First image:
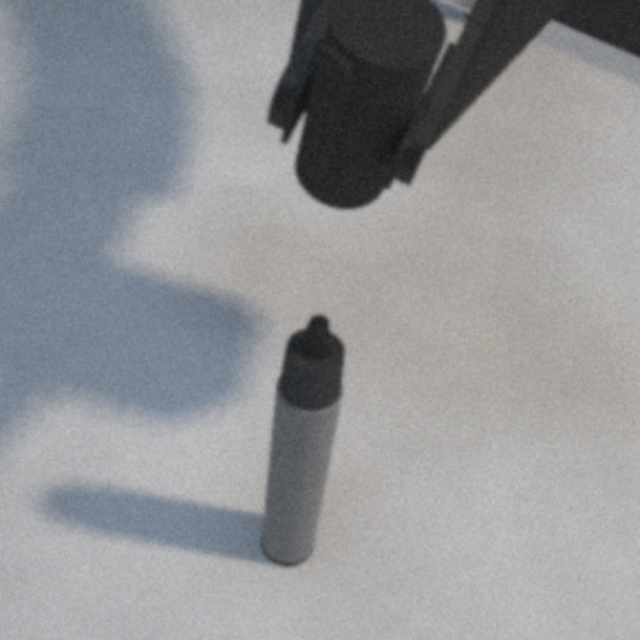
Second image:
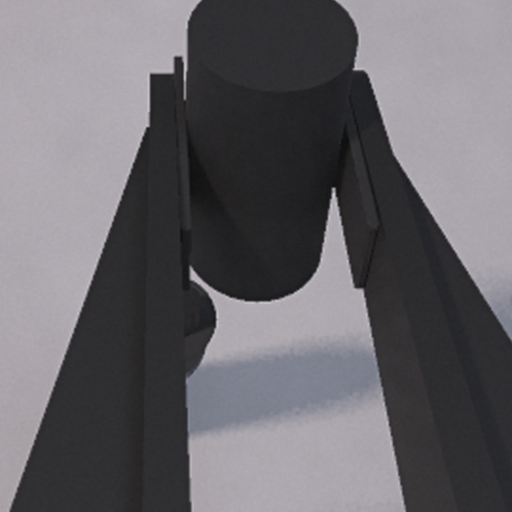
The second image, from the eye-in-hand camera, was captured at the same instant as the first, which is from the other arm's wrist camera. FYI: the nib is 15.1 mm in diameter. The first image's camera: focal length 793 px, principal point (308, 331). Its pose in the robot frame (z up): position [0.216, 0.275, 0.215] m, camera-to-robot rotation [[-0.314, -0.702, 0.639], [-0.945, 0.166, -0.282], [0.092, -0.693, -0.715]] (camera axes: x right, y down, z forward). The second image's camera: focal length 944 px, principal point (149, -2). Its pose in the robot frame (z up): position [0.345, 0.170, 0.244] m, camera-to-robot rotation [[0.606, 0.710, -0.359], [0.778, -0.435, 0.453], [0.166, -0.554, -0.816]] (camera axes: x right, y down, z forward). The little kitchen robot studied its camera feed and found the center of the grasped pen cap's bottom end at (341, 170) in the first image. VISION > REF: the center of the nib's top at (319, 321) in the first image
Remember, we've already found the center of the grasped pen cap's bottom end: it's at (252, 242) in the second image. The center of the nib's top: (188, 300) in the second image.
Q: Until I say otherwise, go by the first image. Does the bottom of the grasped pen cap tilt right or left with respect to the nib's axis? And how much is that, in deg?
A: left, 6°
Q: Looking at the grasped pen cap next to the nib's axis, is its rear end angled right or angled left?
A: right
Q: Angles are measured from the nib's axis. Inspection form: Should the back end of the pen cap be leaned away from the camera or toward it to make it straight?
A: The back end should be leaned 18° away from the camera.
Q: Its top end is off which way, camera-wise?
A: Toward the camera.
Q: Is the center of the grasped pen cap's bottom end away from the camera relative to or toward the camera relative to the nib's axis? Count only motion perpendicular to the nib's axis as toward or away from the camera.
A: away
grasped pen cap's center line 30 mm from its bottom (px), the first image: (378, 54)
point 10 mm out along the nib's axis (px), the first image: (324, 288)
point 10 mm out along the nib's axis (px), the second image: (201, 281)
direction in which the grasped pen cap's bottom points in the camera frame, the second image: [0.01, 0.77, 0.64]
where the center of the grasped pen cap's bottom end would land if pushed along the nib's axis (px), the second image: (193, 321)
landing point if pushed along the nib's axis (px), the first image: (320, 310)
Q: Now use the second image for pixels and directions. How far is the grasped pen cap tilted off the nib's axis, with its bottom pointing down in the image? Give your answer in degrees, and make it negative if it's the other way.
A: +16
